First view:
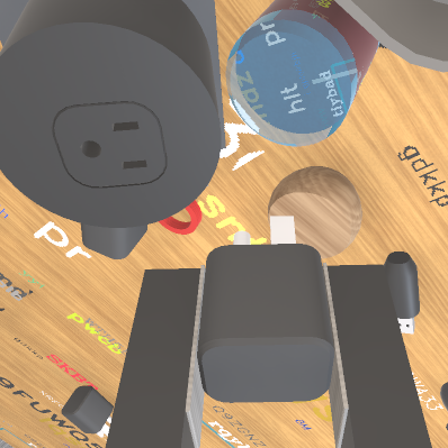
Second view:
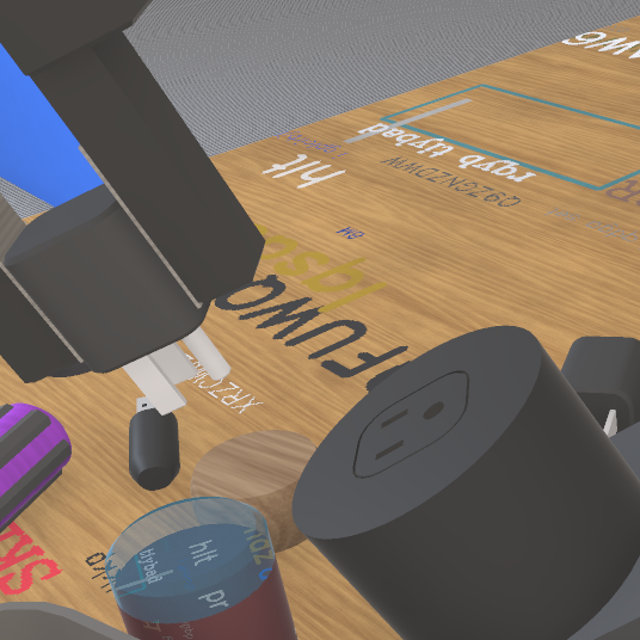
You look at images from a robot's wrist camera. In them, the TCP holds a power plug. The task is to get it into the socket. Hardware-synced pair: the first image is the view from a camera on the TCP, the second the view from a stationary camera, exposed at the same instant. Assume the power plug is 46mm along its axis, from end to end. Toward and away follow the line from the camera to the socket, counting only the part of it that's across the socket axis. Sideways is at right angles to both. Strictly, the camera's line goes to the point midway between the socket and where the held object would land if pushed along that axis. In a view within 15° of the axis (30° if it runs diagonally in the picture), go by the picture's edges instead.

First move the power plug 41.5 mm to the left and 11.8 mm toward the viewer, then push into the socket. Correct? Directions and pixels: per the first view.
No. Swing the power plug's back end 7 deg to the right, pivoting on its tip. Then make that move, and slide it straight in.
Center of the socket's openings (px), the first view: (111, 147)
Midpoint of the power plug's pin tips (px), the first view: (263, 235)
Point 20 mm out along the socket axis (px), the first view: (105, 189)
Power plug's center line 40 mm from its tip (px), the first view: (265, 351)
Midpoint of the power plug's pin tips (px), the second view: (200, 385)
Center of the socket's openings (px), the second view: (411, 423)
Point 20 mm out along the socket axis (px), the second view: (355, 355)
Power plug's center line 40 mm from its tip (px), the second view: (87, 239)
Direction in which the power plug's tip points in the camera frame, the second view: [0.41, 0.73, 0.54]
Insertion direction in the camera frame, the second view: [0.51, 0.71, 0.49]
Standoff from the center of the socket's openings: 26.5 mm
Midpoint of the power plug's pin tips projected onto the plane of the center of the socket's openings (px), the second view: (276, 466)
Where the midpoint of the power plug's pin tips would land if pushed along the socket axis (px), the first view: (252, 179)
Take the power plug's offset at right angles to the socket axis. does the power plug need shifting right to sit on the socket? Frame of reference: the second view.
yes
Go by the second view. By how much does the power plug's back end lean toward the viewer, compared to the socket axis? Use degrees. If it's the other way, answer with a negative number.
5
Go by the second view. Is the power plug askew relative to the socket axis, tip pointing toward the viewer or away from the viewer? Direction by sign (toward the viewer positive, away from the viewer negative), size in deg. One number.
-5
